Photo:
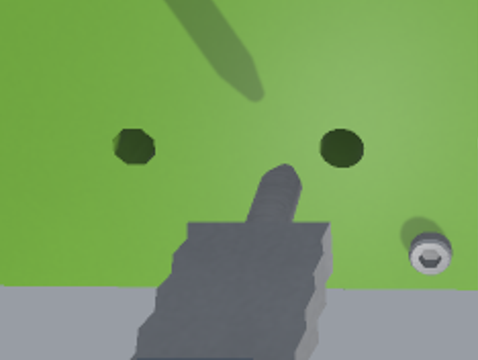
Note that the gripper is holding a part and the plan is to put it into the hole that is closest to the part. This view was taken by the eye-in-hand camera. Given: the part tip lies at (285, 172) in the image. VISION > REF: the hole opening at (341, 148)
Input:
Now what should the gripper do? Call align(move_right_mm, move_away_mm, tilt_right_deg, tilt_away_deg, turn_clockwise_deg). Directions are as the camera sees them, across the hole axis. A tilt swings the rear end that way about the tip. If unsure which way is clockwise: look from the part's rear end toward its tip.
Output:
align(5.0, -1.6, -1, -1, 0)
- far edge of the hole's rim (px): (335, 167)
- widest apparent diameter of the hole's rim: 45 px
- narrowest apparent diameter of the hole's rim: 39 px
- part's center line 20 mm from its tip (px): (235, 325)
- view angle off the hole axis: 35°
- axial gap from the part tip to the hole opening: 4.4 mm
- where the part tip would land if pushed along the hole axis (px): (294, 148)
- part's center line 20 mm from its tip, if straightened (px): (231, 322)
